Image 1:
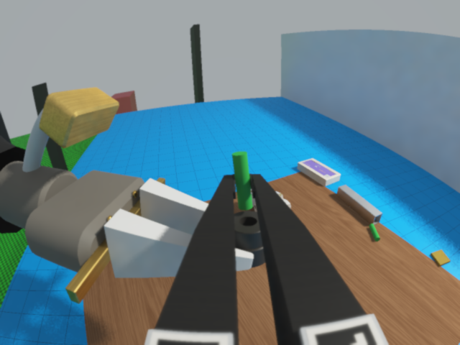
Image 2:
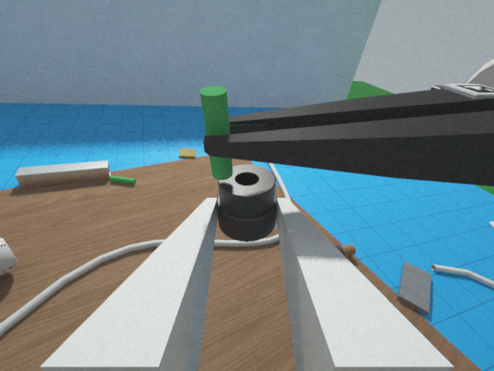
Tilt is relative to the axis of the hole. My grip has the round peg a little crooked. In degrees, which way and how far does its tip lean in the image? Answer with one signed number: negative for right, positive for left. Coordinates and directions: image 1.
-6°
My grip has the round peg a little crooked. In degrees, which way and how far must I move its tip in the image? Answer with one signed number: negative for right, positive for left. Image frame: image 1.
6°
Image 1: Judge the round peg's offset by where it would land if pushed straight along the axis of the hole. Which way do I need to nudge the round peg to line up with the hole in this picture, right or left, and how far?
Right, 1.6 mm
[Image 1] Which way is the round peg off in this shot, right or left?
It's off to the left.
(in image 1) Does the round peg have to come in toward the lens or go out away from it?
in
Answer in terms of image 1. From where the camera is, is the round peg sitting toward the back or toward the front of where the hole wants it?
back
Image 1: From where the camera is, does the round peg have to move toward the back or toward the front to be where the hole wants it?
front
